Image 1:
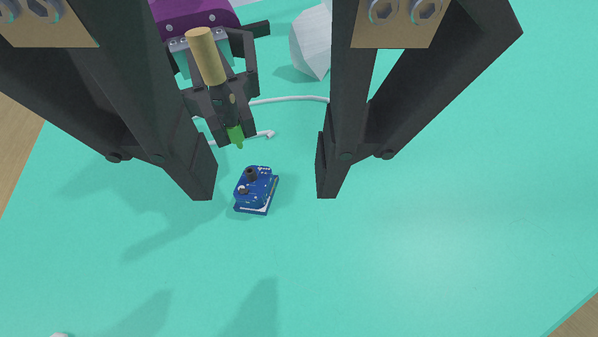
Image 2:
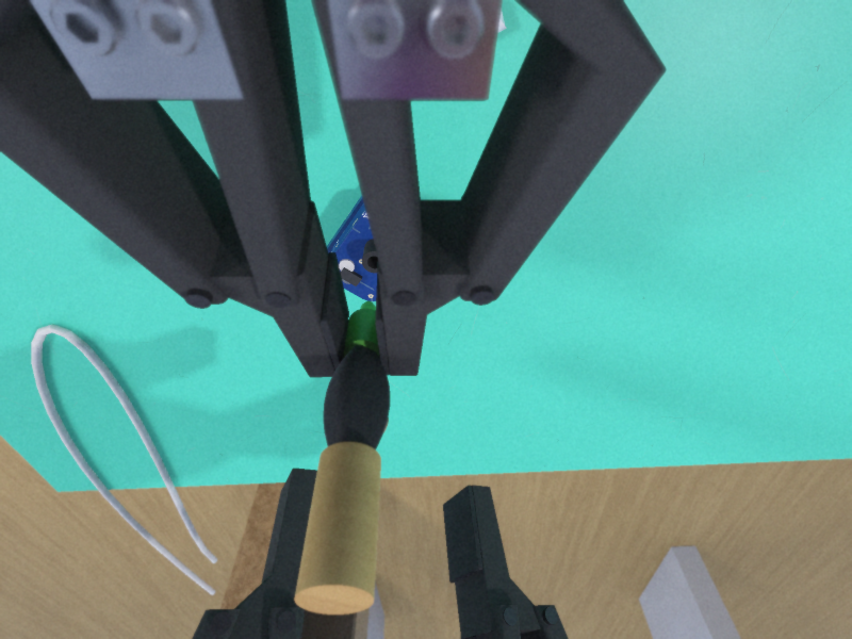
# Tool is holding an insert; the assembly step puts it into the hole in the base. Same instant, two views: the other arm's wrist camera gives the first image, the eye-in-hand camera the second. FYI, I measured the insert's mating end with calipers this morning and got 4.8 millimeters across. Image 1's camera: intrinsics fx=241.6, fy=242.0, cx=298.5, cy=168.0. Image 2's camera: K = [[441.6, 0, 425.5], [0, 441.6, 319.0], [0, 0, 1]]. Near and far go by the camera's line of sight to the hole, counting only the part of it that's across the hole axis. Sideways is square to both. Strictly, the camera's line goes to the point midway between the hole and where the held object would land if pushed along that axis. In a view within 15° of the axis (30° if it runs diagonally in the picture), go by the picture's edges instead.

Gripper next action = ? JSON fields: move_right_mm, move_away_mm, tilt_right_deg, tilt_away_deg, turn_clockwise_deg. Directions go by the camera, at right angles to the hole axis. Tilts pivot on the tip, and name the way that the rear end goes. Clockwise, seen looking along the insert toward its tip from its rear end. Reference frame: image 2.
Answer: {"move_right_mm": -0.1, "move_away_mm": 0.1, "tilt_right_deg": -1, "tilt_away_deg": -1, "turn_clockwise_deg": 0}
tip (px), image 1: [240, 147]
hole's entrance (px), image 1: [249, 170]
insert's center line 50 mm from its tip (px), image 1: [218, 87]
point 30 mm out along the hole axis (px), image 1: [238, 143]
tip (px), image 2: [368, 304]
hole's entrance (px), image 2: [374, 262]
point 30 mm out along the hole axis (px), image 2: [367, 313]
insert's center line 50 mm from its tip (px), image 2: [352, 441]
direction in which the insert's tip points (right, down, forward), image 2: [-0.03, -0.63, 0.78]
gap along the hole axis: 25.4 mm
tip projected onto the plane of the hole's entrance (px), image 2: [374, 262]
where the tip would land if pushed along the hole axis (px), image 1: [249, 170]
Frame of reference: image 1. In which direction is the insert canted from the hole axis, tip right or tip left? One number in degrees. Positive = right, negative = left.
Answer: -1
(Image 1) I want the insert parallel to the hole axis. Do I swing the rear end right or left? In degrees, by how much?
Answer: left, 1°
